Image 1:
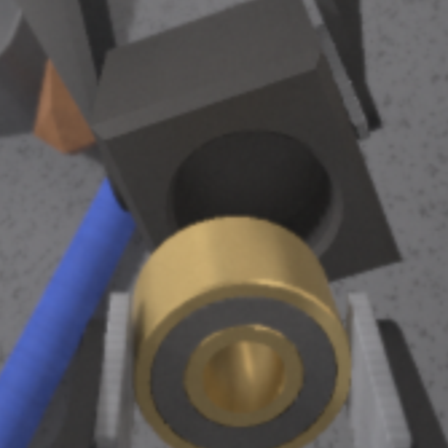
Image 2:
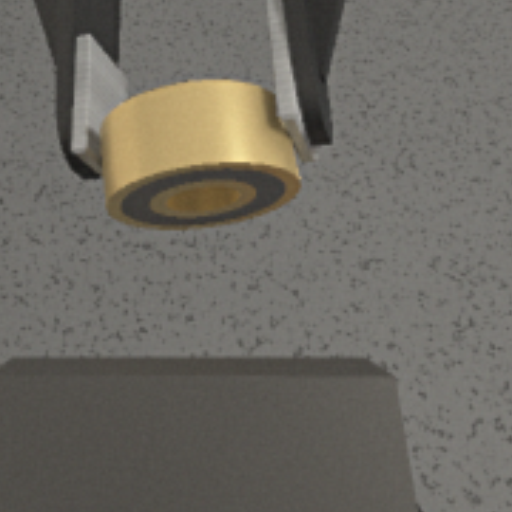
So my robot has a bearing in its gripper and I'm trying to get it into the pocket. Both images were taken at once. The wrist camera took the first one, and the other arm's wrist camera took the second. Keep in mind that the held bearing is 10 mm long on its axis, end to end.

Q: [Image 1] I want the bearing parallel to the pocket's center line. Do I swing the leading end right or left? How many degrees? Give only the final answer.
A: Right, 5 deg
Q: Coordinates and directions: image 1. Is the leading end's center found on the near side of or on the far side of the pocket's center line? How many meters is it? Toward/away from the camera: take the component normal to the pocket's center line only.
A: Near side, 0.0027 m
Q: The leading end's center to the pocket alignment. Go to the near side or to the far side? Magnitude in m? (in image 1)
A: Far side, 0.0027 m
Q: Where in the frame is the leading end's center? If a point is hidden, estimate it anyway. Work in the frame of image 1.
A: (230, 304)
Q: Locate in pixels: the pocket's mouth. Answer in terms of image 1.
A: (253, 208)
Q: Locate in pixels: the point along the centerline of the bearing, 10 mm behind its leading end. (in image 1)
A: (243, 374)
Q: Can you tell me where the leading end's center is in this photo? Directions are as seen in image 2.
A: (202, 199)
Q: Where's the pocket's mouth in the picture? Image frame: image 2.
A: (178, 385)
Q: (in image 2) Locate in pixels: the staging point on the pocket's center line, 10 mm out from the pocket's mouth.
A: (175, 295)
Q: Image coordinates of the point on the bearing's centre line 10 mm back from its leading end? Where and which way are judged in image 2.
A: (192, 125)
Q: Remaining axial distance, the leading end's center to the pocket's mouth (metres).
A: 0.0206 m
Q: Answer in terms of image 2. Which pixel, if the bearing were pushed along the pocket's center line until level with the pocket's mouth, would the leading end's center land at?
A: (212, 380)
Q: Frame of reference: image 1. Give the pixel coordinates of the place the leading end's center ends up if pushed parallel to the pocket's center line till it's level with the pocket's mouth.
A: (222, 194)
